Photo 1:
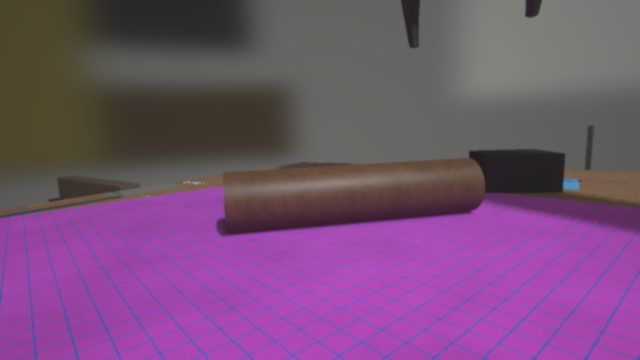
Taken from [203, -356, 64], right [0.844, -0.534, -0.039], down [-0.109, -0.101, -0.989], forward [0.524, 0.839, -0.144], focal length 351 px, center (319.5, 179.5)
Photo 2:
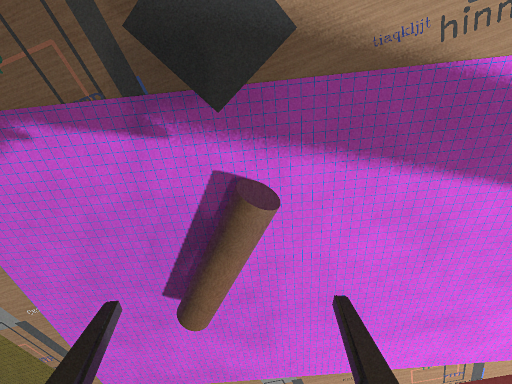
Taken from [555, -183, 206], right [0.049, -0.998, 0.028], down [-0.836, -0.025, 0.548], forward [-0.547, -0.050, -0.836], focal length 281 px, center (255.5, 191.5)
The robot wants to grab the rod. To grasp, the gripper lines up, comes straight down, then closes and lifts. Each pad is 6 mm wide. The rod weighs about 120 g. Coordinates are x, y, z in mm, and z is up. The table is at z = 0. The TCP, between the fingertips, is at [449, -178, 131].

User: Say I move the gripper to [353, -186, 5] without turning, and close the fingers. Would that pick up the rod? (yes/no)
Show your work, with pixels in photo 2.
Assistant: Open fingertips: [196, 251] and [288, 249]
Their height above the table: 5 mm
Way in: clear.
The fingers overlap it by 34 mm from their tips.
Width at the pads: 44 mm
Once gripped, the pads press on it about 25° from head-on.
Weight: about 120 g
Center of mass: [221, 263], 2 mm horizontally from the middle of where it's gripped
The pads can hold that.
Answer: yes

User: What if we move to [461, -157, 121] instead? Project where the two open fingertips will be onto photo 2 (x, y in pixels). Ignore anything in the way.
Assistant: [72, 266] and [284, 262]

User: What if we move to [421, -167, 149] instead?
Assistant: [92, 381] and [305, 375]

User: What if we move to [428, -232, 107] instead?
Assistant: [245, 288] and [409, 284]

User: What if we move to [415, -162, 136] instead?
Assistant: [96, 357] and [288, 351]

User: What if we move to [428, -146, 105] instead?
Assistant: [87, 285] and [255, 281]

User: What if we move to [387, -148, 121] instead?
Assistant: [96, 354] and [255, 349]

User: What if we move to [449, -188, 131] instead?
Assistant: [145, 304] and [355, 299]

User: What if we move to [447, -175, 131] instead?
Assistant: [114, 306] and [325, 301]
